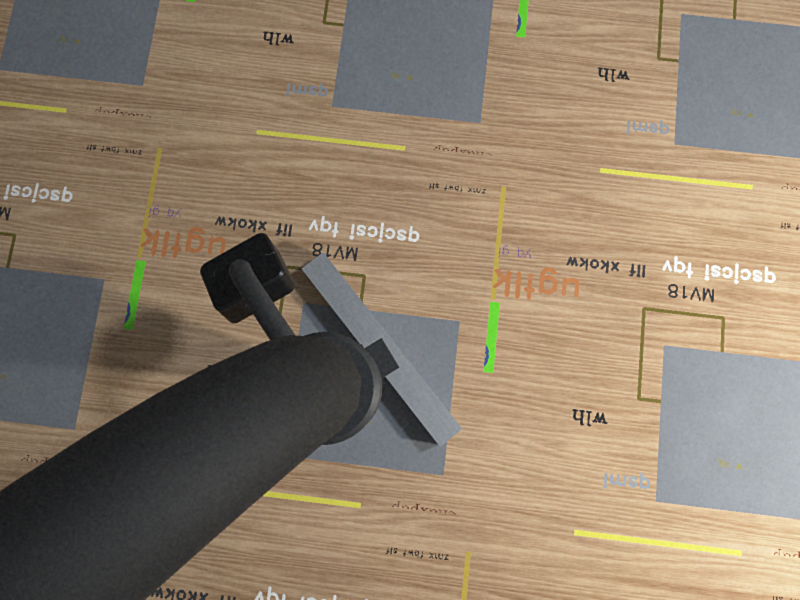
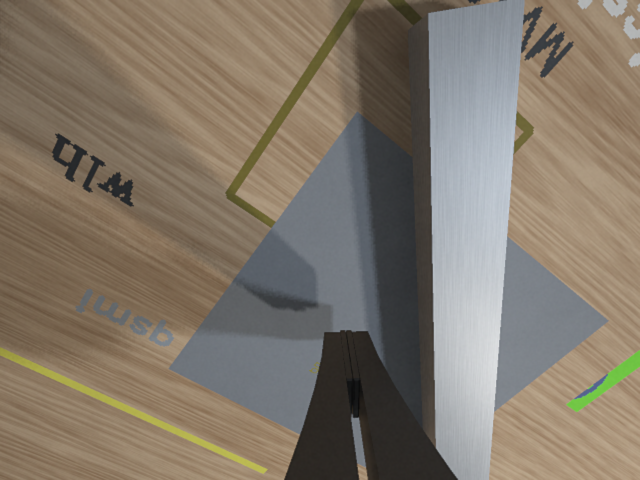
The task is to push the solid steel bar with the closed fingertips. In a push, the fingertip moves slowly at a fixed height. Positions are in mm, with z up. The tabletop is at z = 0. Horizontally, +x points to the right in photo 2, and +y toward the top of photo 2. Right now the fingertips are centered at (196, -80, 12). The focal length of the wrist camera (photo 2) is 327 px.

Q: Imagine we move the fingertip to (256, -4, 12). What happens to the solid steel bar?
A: It slides, and turns clockwise by about 25° (seen from above).
